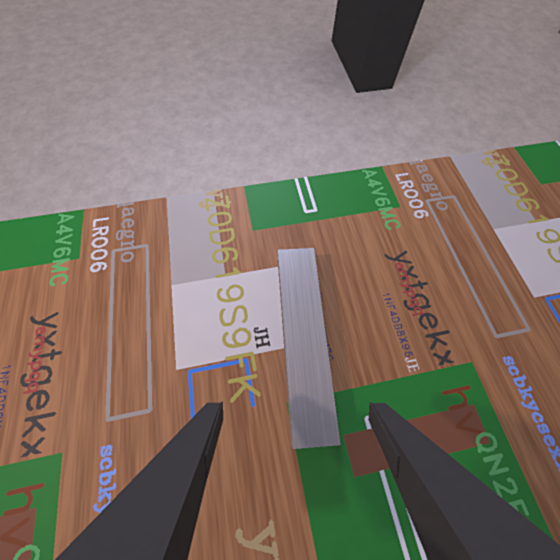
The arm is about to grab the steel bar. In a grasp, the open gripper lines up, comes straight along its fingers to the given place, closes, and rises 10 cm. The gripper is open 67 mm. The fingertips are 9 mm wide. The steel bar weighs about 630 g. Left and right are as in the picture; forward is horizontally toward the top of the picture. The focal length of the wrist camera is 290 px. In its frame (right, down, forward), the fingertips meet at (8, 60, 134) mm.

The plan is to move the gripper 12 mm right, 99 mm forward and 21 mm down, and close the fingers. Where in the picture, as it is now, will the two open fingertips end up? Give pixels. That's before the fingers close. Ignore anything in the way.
(258, 247) and (358, 248)

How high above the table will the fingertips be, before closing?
50 mm

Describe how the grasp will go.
The fingers miss it, and close on air.

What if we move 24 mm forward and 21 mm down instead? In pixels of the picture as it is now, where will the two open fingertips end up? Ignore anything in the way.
(232, 364) and (352, 364)

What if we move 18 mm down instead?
(228, 410) and (358, 410)
